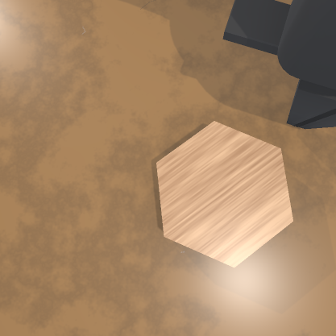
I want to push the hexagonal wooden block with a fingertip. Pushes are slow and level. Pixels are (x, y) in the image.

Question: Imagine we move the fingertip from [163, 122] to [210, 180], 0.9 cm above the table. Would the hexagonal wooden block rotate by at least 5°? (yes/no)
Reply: no
